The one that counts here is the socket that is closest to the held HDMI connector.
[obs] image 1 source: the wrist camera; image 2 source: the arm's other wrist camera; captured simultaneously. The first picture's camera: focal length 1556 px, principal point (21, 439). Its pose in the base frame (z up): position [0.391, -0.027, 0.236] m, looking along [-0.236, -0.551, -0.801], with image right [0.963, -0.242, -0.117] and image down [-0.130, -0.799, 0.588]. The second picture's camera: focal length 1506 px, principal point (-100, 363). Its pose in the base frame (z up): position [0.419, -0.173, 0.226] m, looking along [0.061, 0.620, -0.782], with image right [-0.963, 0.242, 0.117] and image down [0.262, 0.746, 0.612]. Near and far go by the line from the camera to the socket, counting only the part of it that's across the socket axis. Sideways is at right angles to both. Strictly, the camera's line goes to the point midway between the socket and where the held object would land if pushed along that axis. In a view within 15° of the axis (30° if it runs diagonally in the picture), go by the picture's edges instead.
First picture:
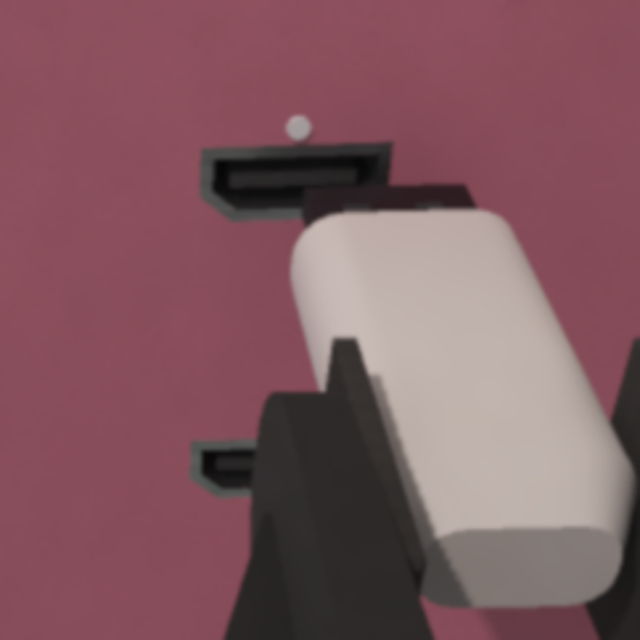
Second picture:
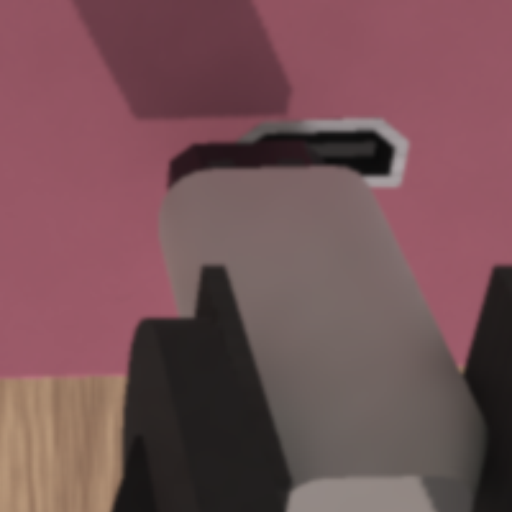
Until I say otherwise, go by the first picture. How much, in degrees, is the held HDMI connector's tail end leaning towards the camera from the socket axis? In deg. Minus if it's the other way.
-1
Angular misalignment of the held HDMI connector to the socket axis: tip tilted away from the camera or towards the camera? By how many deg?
Towards, 1 deg
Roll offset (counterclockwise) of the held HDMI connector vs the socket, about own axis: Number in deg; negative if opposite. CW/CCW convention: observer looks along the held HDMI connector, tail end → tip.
0
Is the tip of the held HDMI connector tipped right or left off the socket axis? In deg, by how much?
0 deg
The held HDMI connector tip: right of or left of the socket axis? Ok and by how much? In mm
Right, 6.3 mm
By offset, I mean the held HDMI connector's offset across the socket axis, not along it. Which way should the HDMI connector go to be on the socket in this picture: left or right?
left
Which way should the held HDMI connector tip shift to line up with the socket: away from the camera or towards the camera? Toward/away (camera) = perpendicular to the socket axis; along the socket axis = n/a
Towards
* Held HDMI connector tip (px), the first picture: (381, 207)
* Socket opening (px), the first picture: (294, 182)
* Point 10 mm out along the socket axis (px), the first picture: (311, 236)
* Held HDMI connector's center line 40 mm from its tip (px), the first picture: (490, 494)
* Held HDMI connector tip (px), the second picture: (244, 162)
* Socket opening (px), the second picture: (316, 154)
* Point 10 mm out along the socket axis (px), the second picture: (340, 212)
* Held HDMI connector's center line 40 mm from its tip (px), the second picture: (348, 443)
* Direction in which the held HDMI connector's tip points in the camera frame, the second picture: [0.00, -0.60, 0.80]
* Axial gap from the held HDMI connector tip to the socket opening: 2.8 mm
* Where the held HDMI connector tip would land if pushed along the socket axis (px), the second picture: (239, 146)
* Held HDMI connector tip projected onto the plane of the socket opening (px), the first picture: (375, 192)
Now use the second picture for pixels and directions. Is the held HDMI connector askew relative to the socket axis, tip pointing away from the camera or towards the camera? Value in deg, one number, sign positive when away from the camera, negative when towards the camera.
+1
